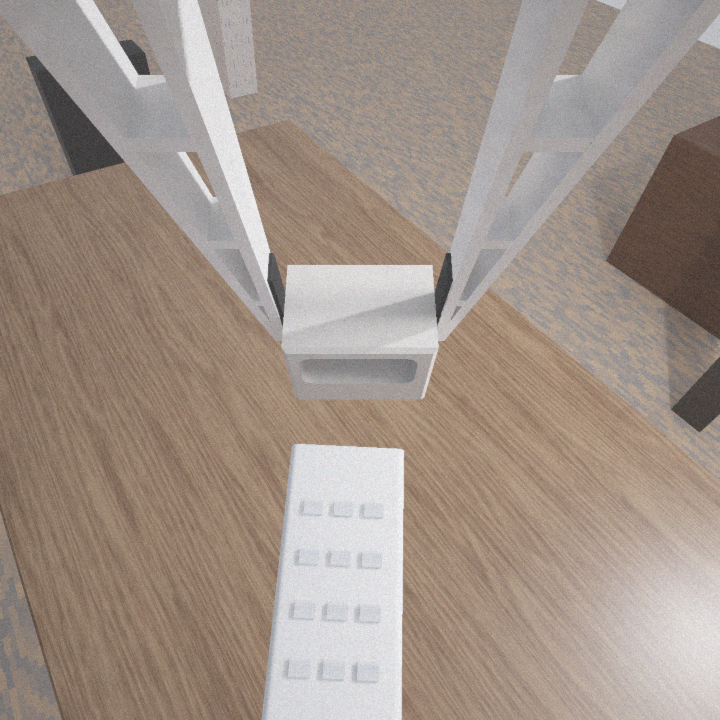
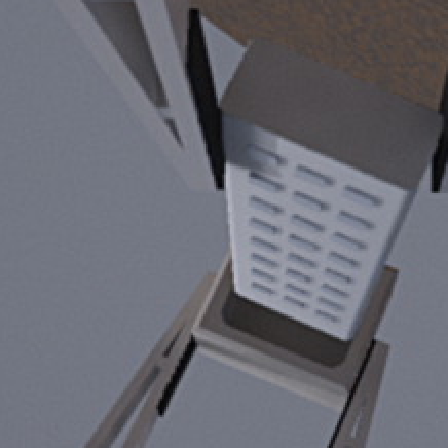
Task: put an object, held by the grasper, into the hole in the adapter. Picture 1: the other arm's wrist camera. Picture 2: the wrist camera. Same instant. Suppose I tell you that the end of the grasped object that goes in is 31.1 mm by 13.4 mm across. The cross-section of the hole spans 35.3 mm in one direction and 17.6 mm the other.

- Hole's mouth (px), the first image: (358, 371)
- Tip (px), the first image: (347, 453)
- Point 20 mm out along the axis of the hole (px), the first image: (358, 434)
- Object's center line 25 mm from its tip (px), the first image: (342, 545)
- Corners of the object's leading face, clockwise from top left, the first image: (291, 443), (404, 448), (400, 462), (296, 457)
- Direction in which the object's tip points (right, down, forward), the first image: [0.05, -0.89, 0.46]
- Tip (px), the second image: (302, 292)
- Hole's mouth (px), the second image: (290, 316)
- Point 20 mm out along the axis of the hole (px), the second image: (290, 296)
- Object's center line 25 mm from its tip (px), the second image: (307, 265)
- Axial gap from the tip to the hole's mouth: 25.3 mm
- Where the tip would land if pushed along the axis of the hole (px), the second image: (302, 317)
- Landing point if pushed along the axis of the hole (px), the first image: (348, 373)
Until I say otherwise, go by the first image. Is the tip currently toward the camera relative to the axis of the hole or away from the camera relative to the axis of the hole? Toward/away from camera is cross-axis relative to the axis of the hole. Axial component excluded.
Away
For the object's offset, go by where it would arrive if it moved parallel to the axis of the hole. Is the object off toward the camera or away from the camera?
away from the camera
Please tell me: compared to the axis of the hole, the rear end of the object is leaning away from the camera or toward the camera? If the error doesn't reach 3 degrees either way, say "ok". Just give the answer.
ok
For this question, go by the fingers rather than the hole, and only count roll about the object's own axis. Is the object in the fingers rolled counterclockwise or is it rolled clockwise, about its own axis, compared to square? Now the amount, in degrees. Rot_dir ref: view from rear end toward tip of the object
23 degrees clockwise
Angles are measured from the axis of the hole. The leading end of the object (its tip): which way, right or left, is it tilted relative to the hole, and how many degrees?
Right, 3°
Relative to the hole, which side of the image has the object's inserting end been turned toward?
Right
